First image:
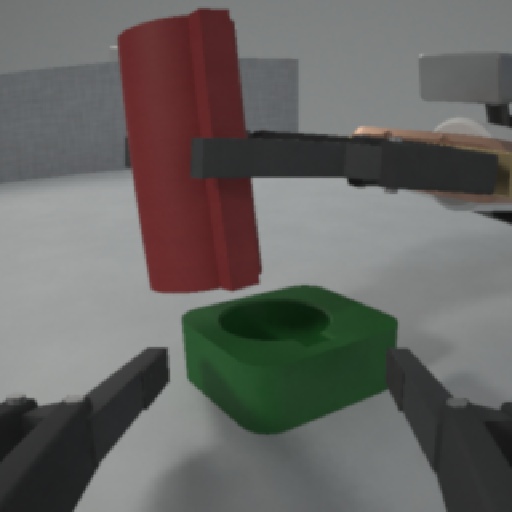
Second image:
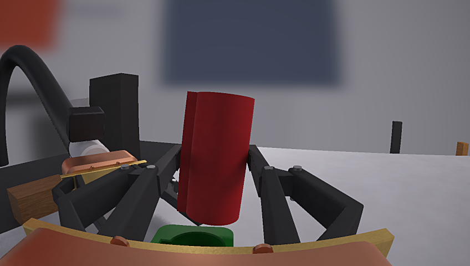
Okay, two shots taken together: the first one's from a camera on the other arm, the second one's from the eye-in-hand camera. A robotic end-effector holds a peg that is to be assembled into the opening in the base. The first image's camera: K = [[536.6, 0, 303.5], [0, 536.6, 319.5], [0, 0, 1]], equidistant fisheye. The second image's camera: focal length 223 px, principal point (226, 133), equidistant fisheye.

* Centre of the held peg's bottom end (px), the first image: (206, 277)
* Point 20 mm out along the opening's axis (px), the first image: (274, 265)
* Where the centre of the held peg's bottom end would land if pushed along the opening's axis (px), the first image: (208, 322)

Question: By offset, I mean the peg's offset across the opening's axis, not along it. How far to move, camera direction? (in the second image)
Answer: 20 mm toward the camera.

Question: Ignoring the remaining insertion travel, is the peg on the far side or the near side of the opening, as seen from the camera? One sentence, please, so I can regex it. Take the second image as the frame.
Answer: It is on the far side.
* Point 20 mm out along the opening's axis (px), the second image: (193, 223)
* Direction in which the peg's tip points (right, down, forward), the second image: [-0.12, 0.99, 0.08]
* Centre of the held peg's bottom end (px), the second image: (212, 213)
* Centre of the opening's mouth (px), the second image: (195, 246)

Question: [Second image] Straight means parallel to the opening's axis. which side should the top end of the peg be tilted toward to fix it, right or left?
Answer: left
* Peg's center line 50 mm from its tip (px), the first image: (187, 135)
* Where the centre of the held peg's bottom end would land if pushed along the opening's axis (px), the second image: (213, 231)

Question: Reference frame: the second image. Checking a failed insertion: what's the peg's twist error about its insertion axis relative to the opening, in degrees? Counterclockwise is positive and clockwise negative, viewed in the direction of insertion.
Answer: 2°

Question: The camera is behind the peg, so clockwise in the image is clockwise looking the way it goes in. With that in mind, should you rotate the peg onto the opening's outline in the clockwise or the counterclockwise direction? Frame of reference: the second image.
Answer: Rotate it in the clockwise direction.

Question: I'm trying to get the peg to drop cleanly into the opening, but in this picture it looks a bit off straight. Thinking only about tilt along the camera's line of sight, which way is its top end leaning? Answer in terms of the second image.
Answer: Away from the camera

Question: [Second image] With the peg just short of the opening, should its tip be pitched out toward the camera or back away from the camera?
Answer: Back away from the camera
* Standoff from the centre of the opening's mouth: 17 mm
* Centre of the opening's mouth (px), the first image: (275, 317)
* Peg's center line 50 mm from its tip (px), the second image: (219, 148)

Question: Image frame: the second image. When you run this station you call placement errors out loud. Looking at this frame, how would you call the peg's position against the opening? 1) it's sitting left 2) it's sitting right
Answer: 2

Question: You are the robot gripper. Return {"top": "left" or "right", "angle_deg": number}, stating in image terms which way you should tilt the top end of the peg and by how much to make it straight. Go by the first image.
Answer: {"top": "right", "angle_deg": 6}

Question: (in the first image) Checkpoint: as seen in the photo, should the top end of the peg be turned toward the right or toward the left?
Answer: right
